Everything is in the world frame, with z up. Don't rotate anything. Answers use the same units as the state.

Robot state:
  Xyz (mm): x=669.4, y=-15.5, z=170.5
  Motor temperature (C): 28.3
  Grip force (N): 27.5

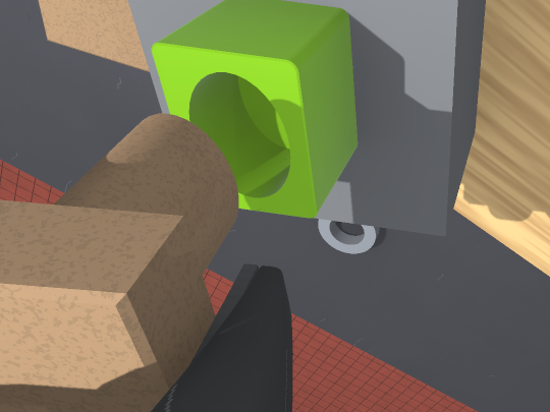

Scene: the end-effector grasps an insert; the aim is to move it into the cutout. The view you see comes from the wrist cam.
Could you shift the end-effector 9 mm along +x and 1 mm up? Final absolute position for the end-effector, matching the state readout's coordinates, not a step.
x=678.4, y=-15.5, z=171.5
